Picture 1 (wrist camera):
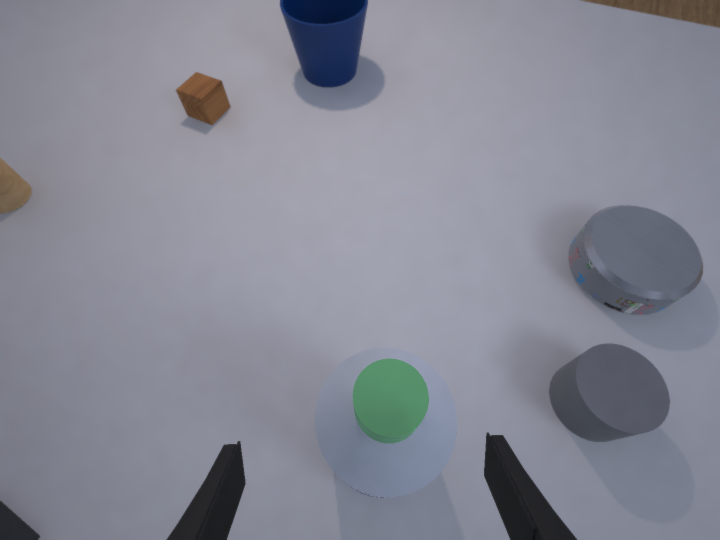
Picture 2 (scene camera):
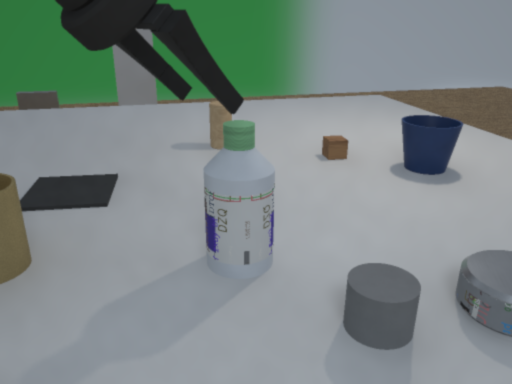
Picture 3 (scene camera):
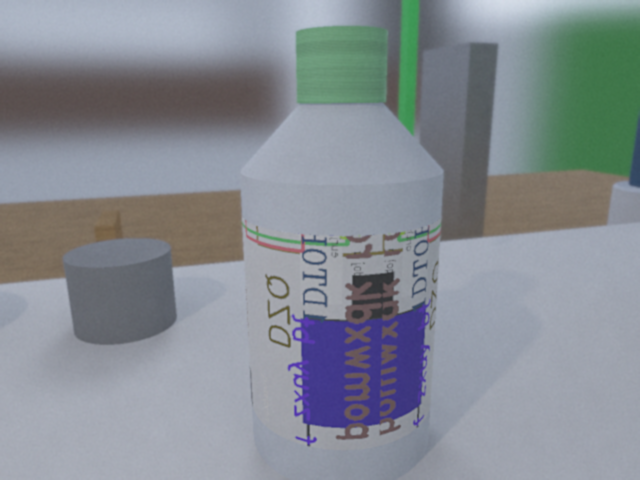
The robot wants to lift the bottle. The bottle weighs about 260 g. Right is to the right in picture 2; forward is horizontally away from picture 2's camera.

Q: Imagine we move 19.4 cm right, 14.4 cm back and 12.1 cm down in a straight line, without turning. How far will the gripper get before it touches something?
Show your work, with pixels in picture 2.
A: Path of the gripper's tip: [210, 100] to [493, 330]
Height above the table: 16.0 cm to 3.9 cm
After 4.8 cm, a finger hits the bottle at [223, 125].
Answer: About 4.8 cm
